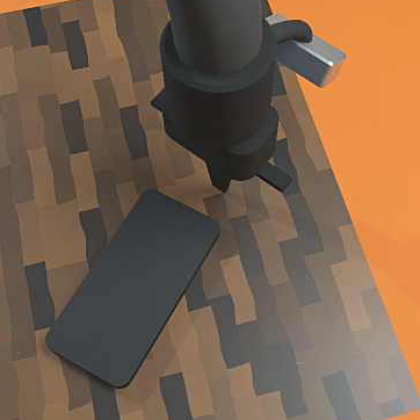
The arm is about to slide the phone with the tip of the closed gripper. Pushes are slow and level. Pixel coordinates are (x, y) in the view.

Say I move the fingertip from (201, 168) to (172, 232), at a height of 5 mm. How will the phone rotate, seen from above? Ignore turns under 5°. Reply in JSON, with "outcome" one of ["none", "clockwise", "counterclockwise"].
{"outcome": "none"}
